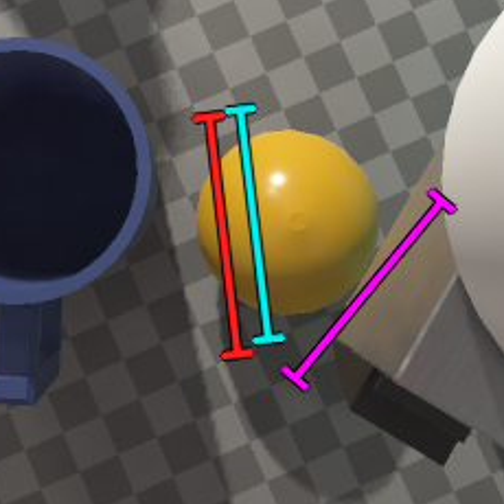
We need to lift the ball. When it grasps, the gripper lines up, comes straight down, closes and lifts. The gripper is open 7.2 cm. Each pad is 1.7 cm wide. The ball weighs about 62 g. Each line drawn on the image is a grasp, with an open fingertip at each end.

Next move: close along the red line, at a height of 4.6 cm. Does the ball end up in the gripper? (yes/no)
no
